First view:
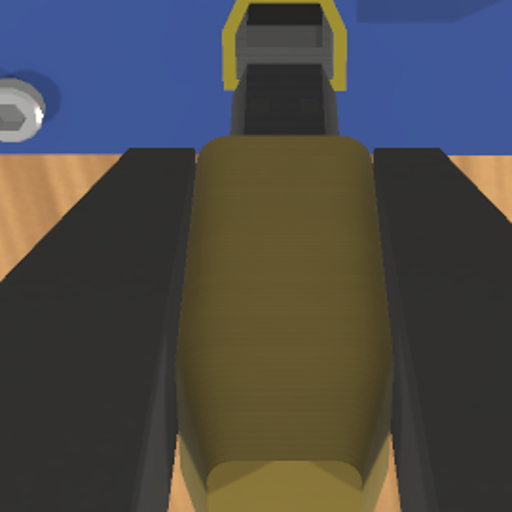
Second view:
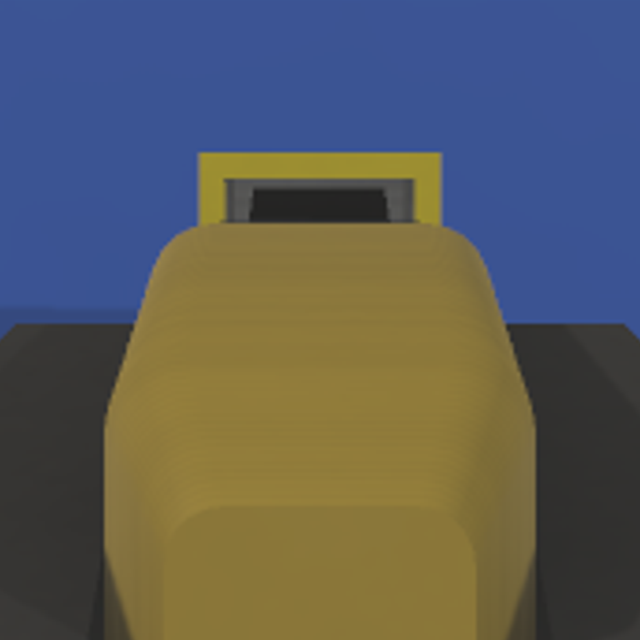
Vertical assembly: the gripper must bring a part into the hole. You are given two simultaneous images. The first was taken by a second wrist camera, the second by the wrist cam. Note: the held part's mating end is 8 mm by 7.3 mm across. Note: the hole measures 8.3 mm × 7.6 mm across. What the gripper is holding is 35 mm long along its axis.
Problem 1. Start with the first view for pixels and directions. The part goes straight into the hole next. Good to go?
Yes. It's lined up and straight, so guide it straight in.
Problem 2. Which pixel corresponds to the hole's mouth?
(284, 41)
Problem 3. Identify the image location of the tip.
(284, 101)
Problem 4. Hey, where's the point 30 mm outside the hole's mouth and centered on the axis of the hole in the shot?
(283, 308)
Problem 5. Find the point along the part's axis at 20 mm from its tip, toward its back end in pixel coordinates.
(284, 290)
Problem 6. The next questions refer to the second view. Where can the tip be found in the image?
(319, 312)
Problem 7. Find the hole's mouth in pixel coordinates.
(319, 264)
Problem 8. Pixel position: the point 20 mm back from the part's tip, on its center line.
(319, 470)
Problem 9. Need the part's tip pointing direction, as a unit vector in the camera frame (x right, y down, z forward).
[0.00, -0.03, 1.00]
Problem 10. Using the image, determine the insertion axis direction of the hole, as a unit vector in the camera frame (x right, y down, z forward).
[0.00, -0.02, 1.00]
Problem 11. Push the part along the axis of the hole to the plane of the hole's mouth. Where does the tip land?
(319, 264)
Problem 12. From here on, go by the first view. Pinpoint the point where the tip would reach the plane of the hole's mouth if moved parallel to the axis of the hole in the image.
(284, 41)
